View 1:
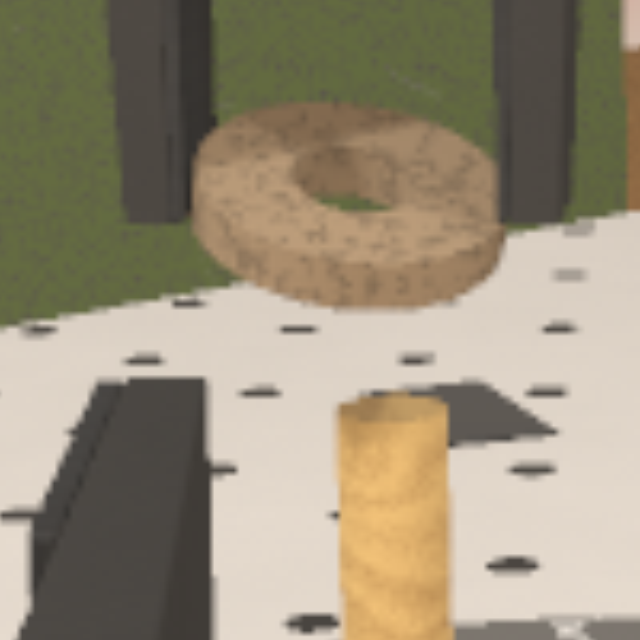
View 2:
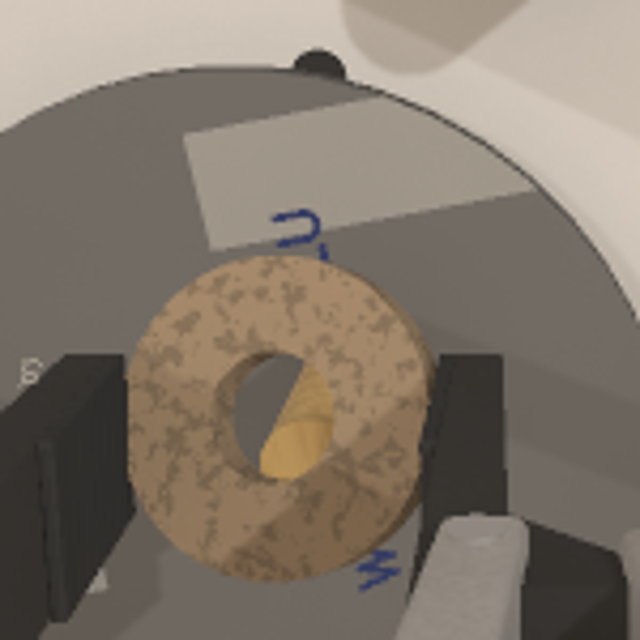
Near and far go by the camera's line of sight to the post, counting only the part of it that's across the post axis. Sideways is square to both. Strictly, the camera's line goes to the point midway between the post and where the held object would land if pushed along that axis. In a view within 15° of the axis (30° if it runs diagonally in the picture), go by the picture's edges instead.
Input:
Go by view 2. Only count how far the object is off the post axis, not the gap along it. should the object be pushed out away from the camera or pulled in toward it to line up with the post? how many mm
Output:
pushed out away from the camera, 14.9 mm

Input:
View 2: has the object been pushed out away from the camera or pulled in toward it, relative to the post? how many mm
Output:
pulled in toward the camera, 14.9 mm

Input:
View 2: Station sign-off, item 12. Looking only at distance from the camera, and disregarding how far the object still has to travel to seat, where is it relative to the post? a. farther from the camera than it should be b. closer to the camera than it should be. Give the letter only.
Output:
b

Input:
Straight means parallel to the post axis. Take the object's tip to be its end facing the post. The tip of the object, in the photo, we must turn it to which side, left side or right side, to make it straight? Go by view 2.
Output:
left

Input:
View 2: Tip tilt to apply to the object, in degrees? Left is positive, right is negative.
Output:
+18°

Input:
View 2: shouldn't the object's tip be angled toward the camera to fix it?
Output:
yes

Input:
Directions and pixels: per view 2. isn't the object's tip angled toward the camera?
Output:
no

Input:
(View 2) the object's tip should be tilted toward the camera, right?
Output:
yes
